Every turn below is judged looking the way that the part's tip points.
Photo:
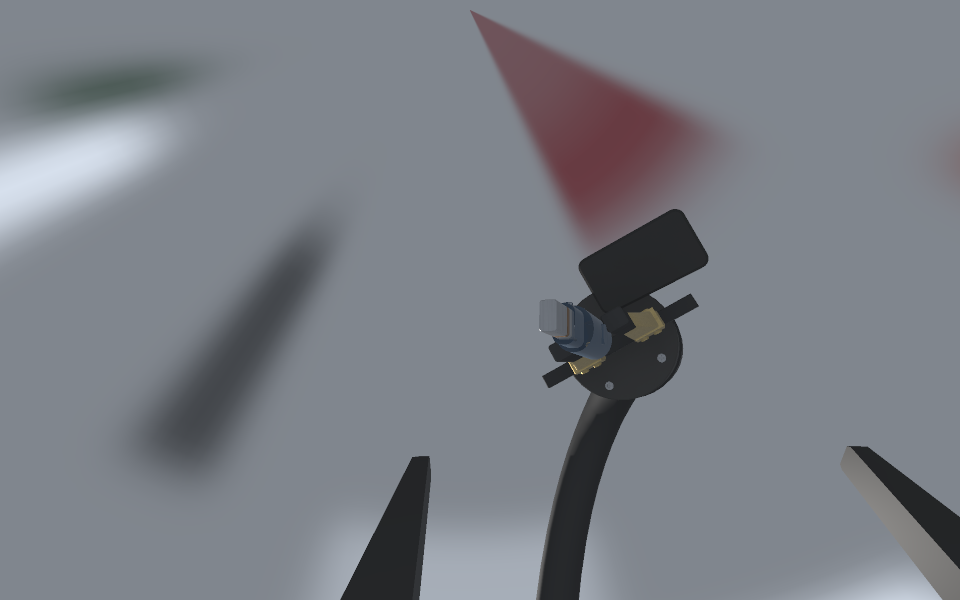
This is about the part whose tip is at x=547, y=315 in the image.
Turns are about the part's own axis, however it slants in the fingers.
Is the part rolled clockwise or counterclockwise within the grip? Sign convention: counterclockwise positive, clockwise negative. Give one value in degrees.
28.5
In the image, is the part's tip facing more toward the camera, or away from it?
Toward
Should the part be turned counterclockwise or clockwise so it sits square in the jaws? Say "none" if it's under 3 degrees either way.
Clockwise
